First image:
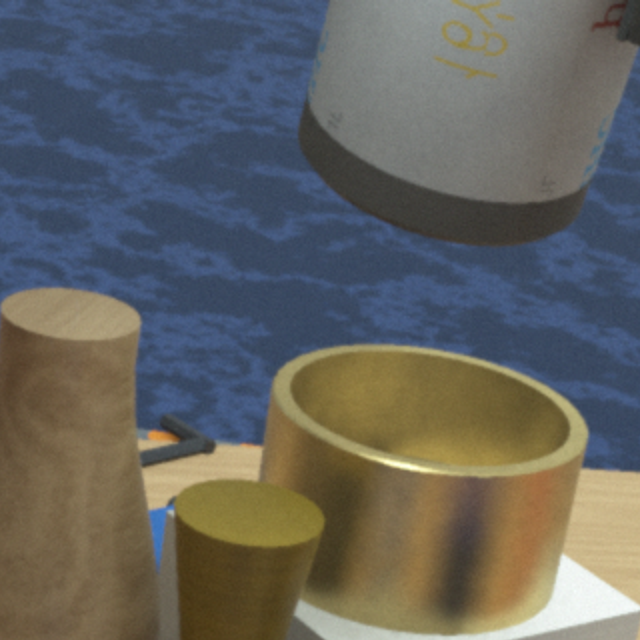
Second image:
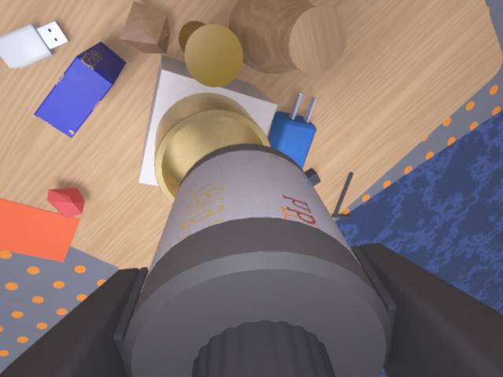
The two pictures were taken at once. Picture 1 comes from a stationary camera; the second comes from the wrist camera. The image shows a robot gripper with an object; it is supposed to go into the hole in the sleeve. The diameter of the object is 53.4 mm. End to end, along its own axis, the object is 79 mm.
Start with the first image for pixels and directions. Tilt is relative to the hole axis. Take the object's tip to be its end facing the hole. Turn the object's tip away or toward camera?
toward
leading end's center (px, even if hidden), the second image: (245, 207)
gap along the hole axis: 45.4 mm
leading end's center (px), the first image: (437, 173)
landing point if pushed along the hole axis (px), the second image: (224, 159)
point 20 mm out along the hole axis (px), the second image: (222, 186)
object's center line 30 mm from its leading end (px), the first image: (483, 21)
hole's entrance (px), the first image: (430, 405)
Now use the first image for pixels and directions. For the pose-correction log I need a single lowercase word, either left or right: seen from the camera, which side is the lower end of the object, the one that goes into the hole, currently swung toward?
left
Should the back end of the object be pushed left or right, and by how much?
Left, 6°
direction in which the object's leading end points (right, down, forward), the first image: [-0.21, 0.76, 0.62]
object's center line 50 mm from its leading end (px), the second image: (255, 304)
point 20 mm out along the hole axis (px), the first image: (448, 307)
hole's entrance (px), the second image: (216, 168)
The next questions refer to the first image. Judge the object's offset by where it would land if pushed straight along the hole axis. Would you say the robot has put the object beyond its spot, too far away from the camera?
No
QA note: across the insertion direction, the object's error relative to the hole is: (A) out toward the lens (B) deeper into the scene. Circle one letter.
A
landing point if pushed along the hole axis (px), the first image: (397, 402)
